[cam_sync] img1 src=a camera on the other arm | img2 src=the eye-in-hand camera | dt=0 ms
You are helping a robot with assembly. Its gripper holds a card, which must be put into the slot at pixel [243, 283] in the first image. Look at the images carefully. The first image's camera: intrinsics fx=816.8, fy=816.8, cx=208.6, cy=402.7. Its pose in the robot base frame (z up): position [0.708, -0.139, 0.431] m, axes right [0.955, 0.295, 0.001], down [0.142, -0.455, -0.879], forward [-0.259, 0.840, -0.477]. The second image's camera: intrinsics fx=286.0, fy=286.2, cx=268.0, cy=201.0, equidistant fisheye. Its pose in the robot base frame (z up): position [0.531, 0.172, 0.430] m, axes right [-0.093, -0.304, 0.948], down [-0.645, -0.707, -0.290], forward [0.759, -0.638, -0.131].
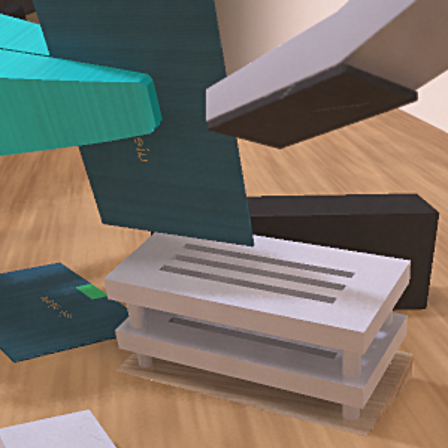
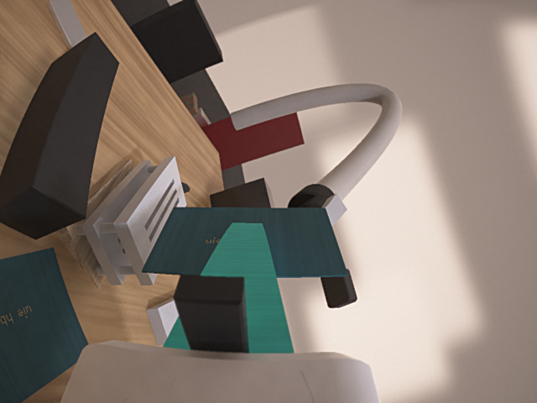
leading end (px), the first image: (175, 234)
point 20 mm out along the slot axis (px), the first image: (237, 220)
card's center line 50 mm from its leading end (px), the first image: (136, 75)
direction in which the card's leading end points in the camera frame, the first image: [0.18, 0.70, 0.69]
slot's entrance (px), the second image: (167, 221)
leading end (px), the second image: (159, 235)
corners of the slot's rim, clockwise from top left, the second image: (178, 196), (179, 200), (154, 253), (152, 248)
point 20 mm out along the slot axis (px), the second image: (199, 218)
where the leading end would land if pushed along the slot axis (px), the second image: (148, 235)
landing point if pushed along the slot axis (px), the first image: (177, 252)
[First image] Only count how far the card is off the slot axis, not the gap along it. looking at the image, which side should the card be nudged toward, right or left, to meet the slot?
right
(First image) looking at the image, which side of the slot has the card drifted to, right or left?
left
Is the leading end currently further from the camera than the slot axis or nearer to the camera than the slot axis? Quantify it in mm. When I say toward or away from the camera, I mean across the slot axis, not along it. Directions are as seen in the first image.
further, 23 mm
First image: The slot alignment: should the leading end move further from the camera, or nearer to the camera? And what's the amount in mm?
nearer, 23 mm
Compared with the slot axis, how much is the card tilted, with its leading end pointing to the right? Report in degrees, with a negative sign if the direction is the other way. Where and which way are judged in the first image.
+4.2
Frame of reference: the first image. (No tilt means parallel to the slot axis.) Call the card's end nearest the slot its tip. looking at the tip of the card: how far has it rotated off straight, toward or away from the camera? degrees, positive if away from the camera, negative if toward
+4.6°
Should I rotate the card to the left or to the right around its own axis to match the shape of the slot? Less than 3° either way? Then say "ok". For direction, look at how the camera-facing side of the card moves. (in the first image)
ok
